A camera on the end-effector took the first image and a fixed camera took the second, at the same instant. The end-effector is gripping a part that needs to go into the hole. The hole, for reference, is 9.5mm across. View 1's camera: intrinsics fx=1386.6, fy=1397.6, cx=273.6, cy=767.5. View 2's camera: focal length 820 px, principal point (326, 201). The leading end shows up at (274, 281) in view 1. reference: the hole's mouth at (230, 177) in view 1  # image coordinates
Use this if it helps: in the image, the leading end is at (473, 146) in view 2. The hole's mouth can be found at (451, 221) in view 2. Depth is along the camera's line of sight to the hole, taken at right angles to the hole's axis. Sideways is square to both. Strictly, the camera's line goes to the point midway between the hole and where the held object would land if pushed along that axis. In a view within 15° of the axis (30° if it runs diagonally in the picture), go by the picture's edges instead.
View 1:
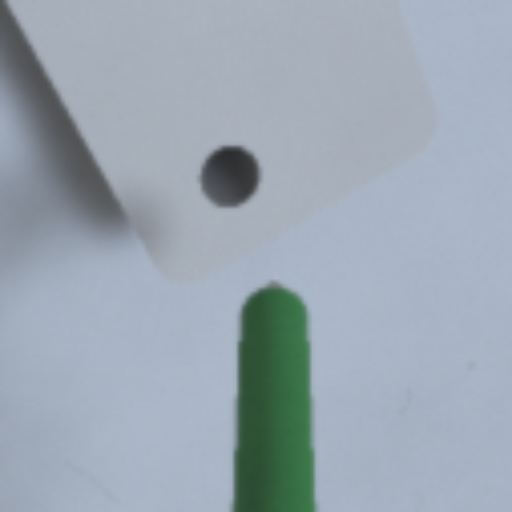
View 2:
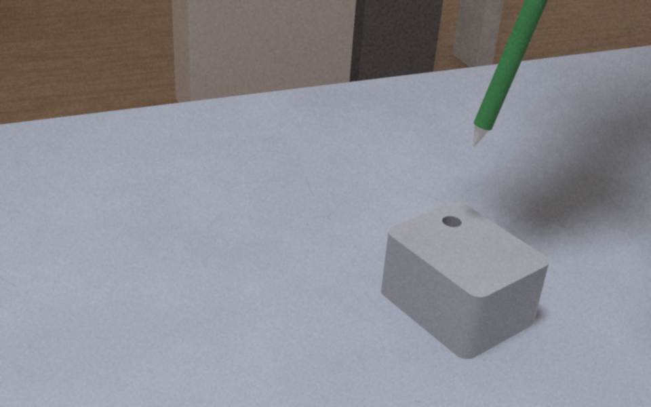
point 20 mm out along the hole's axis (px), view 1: (259, 229)
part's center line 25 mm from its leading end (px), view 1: (274, 375)
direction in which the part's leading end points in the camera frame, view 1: [0.00, -0.70, 0.72]
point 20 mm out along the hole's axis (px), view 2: (457, 186)
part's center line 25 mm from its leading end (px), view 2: (494, 97)
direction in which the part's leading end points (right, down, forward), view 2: [-0.29, 0.84, 0.47]
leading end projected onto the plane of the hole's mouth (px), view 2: (460, 224)
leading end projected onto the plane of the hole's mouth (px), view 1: (209, 162)
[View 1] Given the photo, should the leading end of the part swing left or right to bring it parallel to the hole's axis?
left
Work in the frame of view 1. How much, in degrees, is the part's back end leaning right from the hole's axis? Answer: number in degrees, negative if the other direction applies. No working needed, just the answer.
-12.2
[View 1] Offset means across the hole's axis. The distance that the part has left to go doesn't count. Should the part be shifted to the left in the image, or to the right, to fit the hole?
It should be shifted to the right.
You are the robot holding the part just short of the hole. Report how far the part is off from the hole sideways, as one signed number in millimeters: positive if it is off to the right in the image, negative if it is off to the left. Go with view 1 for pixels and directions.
-1.7 mm
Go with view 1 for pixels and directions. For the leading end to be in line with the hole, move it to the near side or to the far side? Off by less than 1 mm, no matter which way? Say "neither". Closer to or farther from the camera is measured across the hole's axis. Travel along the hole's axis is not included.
far side
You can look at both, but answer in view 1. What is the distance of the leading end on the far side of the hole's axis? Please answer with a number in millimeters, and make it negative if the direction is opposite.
-3.8
